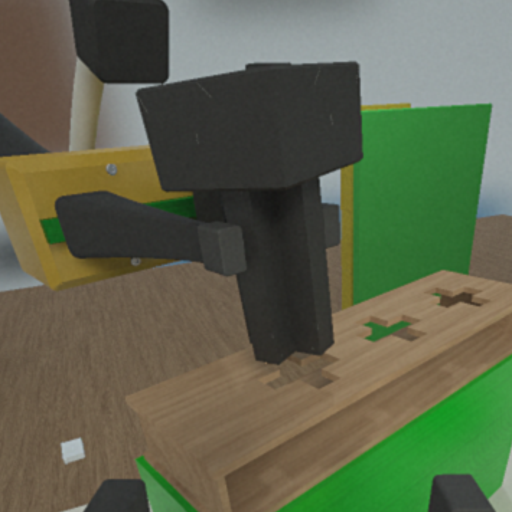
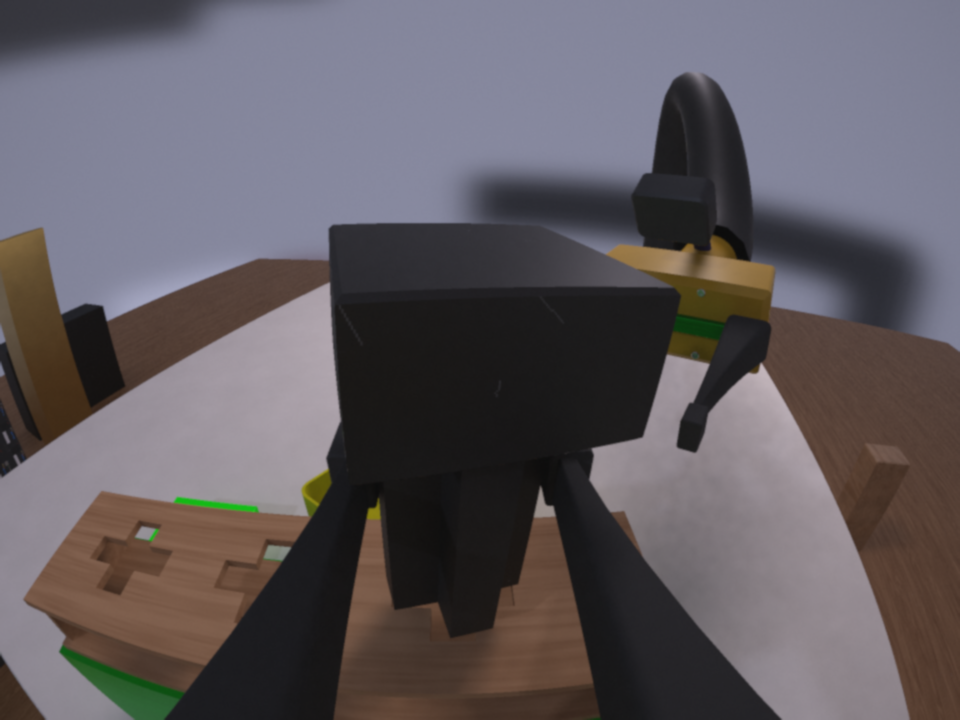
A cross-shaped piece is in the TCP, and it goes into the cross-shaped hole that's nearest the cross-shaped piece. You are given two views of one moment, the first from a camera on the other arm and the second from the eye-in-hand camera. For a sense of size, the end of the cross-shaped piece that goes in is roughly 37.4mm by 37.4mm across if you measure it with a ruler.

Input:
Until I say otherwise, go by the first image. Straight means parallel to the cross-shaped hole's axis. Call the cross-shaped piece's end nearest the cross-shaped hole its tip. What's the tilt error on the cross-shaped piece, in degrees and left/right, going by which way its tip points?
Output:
4° right

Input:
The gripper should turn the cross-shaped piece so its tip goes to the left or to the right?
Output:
So the tip goes to the left.

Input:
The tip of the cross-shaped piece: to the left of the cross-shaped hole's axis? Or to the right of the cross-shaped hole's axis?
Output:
Left

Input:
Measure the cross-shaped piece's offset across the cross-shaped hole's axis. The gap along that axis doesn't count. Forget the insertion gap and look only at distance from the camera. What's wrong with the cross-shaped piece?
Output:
Too far from the camera.

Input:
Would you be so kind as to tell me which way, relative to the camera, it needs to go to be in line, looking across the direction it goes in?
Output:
Toward the camera

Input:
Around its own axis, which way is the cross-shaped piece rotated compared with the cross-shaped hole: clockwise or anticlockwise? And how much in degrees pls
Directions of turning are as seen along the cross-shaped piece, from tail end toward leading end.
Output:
16° anticlockwise

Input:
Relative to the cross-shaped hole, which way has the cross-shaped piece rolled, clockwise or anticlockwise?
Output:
Anticlockwise

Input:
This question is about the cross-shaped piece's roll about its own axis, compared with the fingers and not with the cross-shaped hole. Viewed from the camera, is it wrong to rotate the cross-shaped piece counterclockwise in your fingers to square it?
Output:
Yes

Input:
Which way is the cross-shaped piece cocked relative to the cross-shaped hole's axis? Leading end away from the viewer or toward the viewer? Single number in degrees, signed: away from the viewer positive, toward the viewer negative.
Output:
2

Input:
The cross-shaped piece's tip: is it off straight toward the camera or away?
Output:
Away, by 2°.

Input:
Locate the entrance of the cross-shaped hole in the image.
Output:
(300,369)

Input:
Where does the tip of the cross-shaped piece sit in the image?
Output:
(291,343)

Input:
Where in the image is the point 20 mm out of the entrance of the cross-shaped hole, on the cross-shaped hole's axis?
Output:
(297,328)

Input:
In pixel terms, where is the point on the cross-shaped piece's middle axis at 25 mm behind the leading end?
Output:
(282,289)

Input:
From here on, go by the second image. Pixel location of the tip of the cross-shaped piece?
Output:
(452,582)

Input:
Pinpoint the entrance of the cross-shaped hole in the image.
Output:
(452,590)

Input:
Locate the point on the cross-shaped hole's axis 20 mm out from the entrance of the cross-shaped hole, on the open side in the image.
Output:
(450,552)

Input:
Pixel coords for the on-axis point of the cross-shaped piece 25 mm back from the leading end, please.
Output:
(455,527)

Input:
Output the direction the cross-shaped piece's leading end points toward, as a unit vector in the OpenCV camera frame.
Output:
[-0.08, 0.90, 0.44]

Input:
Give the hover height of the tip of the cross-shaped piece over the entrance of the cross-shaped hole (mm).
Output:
11

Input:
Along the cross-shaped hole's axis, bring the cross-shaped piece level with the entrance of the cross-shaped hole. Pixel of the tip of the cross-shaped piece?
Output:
(453,603)

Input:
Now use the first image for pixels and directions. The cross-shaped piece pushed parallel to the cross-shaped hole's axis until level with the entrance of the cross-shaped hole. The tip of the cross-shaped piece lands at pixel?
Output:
(293,366)

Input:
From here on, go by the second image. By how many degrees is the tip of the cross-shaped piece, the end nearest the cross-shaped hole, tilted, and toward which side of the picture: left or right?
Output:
4° to the left

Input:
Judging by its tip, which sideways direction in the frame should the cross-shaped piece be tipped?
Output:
Right
